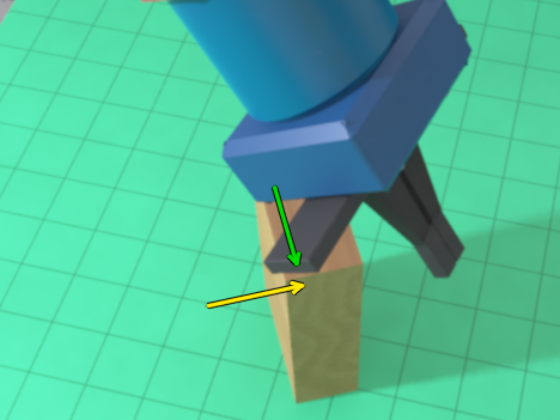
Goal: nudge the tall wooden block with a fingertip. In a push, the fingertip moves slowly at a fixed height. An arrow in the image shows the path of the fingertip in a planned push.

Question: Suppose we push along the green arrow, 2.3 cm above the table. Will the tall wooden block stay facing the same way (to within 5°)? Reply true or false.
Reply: true
